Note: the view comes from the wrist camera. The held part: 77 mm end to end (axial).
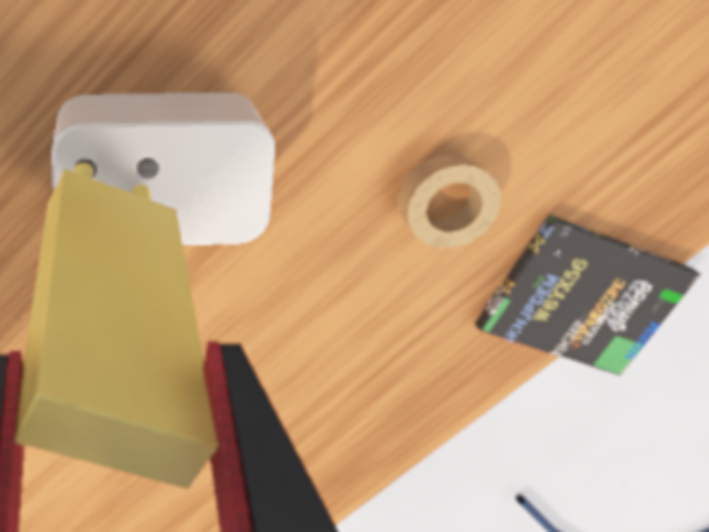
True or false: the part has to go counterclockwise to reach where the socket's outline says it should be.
True.
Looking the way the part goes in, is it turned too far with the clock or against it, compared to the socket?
With it
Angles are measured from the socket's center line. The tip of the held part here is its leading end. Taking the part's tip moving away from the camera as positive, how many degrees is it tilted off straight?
-2.7°
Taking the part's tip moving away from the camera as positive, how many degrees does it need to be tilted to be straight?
2.7°
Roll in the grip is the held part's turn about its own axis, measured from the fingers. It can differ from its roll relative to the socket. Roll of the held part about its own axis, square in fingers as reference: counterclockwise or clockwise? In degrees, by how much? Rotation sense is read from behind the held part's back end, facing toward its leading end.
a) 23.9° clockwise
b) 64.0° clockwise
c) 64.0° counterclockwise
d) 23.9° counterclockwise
a
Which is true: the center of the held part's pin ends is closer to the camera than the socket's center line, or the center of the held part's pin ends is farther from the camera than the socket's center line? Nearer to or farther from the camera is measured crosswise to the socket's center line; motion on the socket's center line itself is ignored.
Farther
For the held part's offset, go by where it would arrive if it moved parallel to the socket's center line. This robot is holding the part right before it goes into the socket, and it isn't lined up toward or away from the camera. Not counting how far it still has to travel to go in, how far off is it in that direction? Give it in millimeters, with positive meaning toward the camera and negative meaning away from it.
-2.6 mm
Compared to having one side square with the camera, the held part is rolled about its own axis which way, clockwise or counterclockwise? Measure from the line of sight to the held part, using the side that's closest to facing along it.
Clockwise
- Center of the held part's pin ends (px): [112, 181]
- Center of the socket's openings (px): [116, 169]
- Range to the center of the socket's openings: 17.3 cm
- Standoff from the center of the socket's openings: 0.0018 m
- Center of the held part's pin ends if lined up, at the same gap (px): [116, 172]
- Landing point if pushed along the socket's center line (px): [112, 178]
